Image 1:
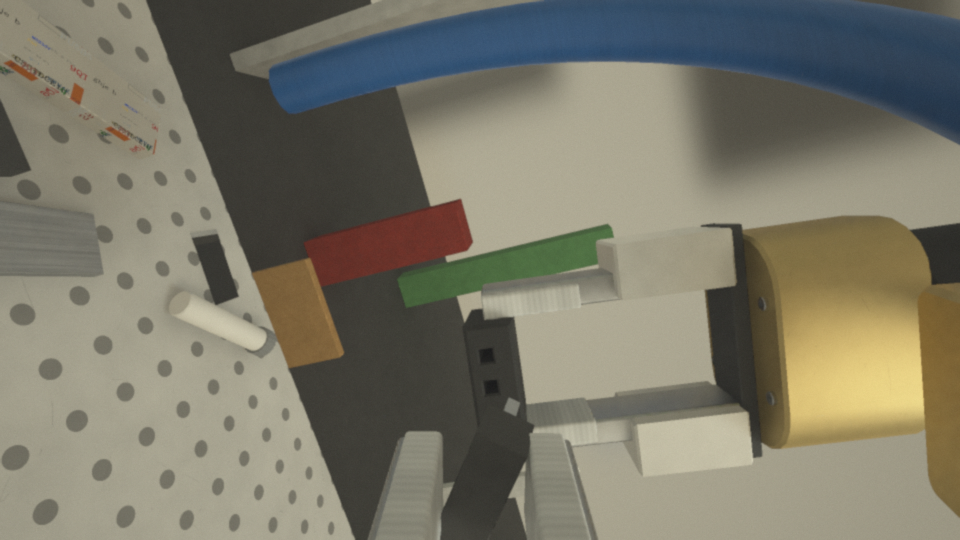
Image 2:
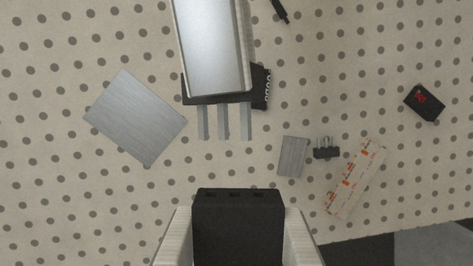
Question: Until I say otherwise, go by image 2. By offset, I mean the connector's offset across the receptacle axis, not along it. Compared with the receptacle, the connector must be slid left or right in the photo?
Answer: Right
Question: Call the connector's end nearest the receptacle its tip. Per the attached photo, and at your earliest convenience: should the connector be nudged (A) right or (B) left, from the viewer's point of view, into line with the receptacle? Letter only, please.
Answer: A
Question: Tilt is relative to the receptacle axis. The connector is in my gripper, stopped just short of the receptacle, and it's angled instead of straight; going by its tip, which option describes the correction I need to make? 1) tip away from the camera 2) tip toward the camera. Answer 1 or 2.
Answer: 1
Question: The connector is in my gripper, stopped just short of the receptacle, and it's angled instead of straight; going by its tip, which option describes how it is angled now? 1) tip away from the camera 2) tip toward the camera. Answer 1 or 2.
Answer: 2
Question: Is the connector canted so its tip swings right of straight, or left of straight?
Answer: Right
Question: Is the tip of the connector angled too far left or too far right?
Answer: Too far right
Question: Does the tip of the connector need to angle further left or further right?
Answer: Further left
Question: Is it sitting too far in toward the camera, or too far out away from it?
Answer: Too far in toward the camera
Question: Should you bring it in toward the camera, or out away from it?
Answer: Out away from it
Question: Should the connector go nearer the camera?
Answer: No
